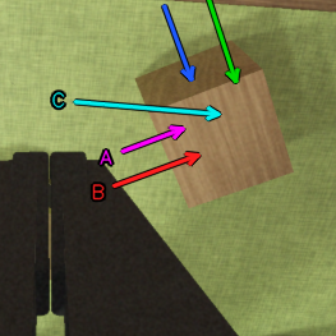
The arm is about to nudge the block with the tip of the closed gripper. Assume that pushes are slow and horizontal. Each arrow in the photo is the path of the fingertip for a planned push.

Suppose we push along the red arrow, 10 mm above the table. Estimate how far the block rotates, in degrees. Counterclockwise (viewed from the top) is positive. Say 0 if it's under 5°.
35
